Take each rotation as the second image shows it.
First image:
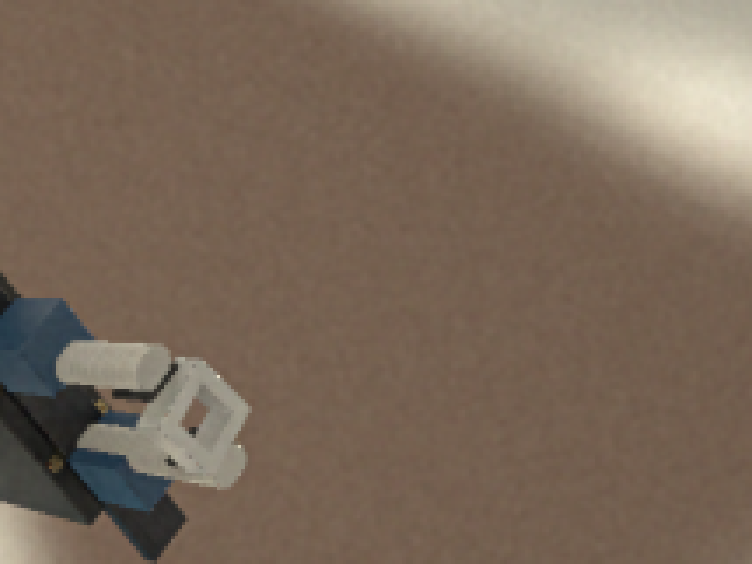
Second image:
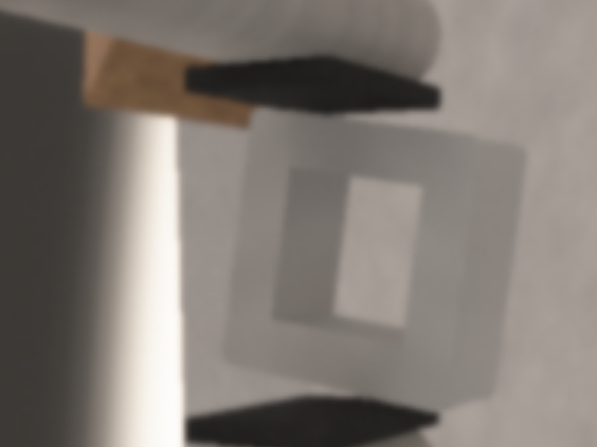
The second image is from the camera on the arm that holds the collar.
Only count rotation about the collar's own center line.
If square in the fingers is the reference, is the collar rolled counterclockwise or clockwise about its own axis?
Clockwise
